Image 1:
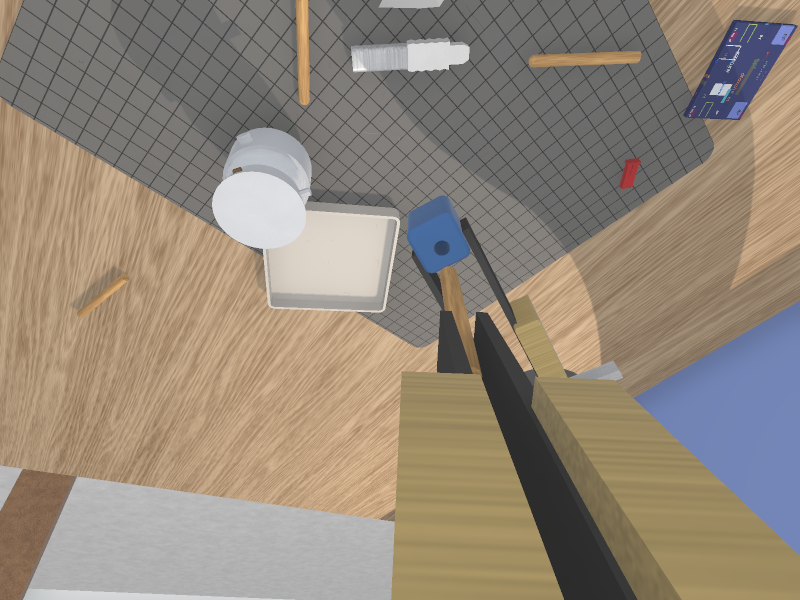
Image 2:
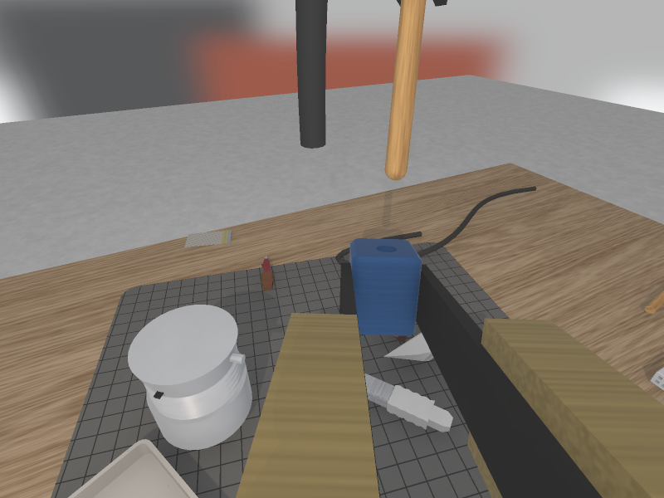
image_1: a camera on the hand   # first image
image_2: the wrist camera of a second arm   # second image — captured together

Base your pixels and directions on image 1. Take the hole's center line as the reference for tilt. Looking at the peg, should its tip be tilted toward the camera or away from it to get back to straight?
toward
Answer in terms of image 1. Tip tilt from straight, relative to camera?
3.7° away from the camera.
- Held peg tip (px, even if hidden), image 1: (448, 271)
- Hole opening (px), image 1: (441, 248)
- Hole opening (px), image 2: (386, 248)
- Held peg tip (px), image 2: (394, 180)
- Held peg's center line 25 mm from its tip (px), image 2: (402, 102)
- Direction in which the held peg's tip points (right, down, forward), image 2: [-0.06, 0.97, 0.25]
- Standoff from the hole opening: 2.5 cm
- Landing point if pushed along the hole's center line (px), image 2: (389, 249)
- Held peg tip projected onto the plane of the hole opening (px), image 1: (444, 248)
